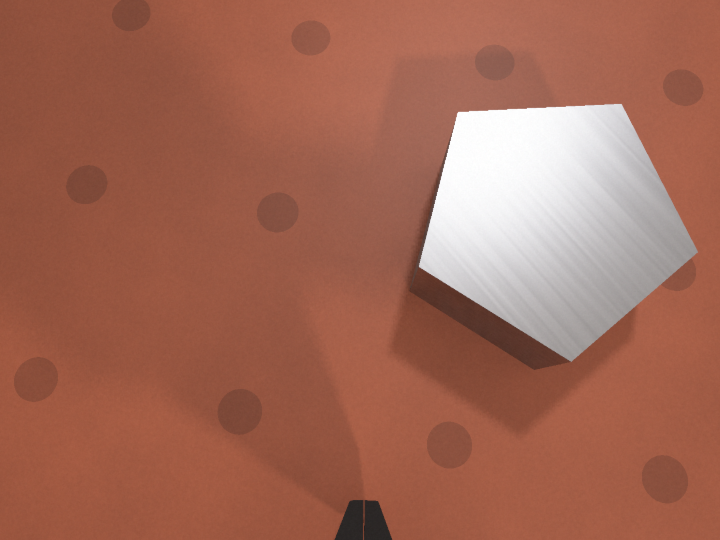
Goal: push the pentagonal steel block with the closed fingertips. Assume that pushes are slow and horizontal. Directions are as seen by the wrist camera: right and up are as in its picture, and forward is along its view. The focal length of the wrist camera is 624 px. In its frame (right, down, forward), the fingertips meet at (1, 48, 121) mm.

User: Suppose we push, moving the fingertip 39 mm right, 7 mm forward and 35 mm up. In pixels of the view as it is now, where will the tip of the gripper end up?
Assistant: (551, 331)

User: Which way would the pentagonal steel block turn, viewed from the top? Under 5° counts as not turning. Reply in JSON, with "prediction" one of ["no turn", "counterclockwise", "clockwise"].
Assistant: {"prediction": "counterclockwise"}
